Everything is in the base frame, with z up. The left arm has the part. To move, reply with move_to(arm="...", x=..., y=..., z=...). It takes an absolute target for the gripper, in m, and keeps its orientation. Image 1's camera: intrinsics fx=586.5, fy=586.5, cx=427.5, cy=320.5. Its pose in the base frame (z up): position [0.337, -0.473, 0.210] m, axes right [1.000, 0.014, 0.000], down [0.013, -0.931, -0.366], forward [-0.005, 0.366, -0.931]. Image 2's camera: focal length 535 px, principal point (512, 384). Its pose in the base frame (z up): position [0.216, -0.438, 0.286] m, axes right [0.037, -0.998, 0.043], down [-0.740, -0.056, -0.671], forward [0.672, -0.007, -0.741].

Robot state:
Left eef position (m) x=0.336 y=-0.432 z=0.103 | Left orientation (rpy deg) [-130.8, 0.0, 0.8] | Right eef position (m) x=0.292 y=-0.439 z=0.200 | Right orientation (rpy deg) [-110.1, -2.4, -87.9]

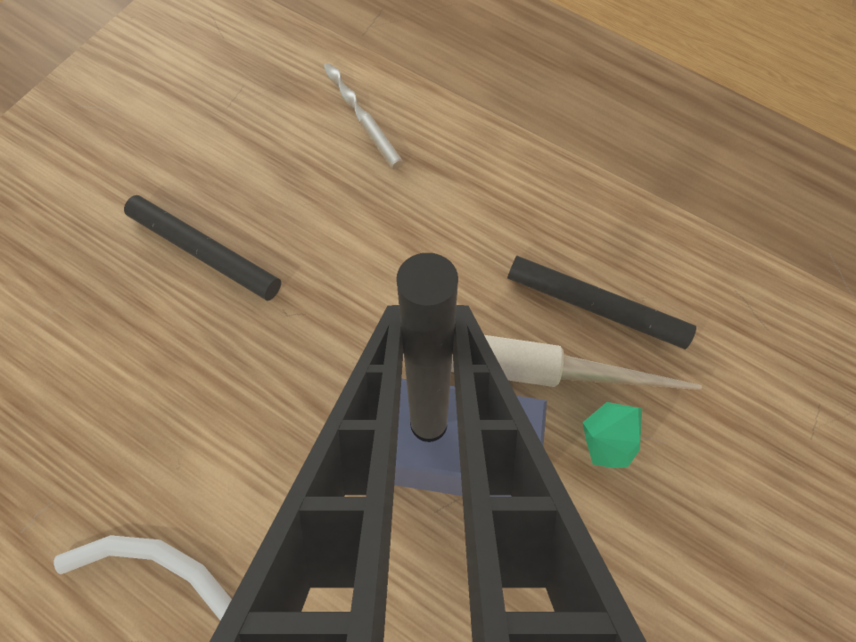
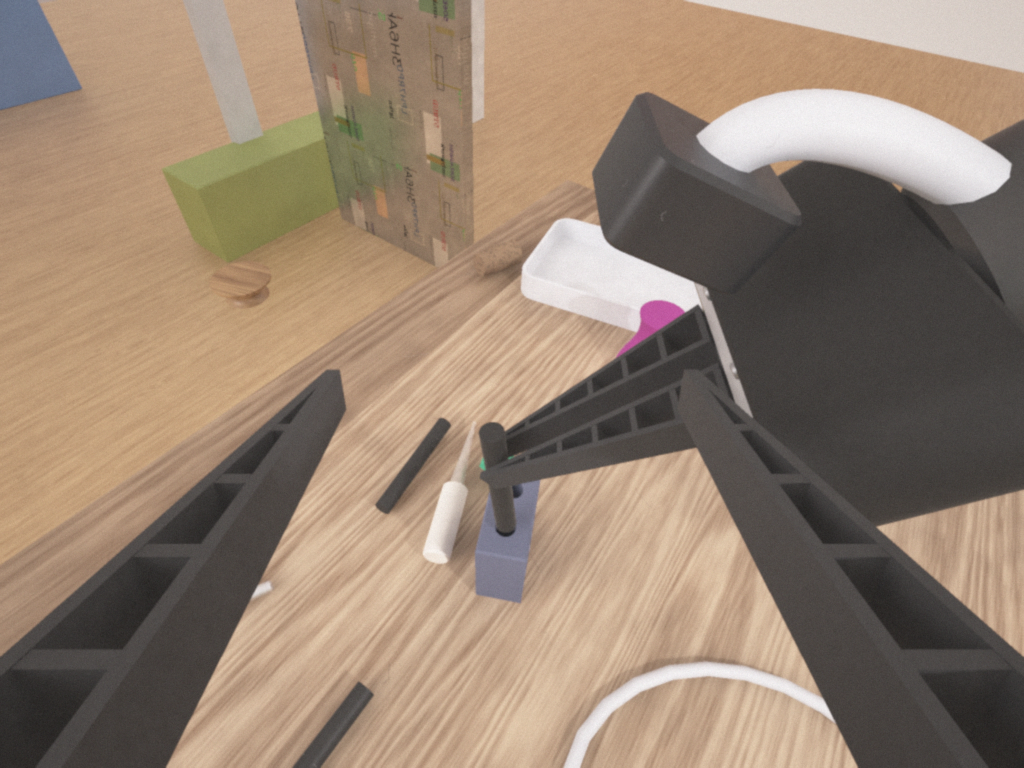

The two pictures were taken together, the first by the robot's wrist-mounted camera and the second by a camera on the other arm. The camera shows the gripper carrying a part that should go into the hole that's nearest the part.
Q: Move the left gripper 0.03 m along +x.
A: move_to(arm="left", x=0.366, y=-0.432, z=0.103)
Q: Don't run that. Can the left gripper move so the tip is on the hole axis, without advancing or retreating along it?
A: move_to(arm="left", x=0.336, y=-0.432, z=0.103)
